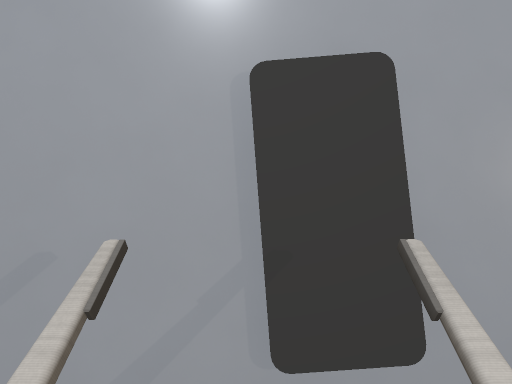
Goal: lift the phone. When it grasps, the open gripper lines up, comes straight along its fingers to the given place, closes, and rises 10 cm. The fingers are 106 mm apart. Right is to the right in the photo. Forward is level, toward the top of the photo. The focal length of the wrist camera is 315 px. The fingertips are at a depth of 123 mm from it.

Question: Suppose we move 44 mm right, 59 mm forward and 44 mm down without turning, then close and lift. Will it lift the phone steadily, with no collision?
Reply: Yes.
